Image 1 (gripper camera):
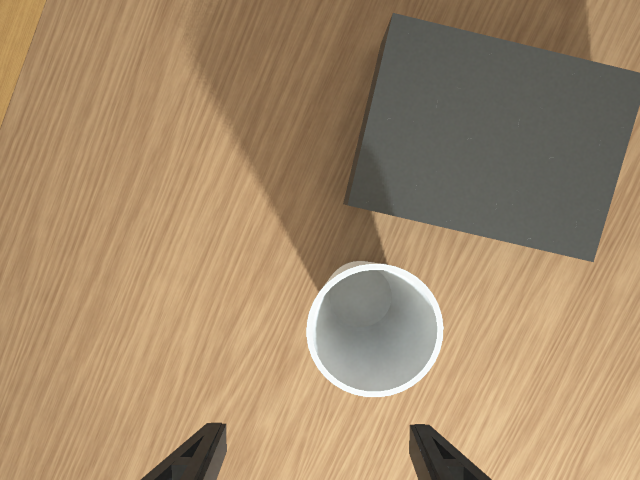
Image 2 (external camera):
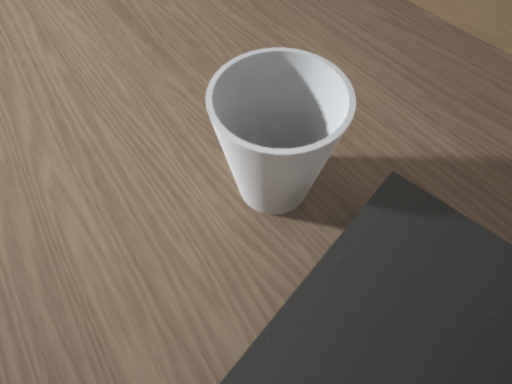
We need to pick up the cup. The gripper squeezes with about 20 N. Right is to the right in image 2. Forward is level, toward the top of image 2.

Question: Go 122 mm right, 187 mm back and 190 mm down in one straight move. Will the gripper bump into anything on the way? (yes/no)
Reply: yes
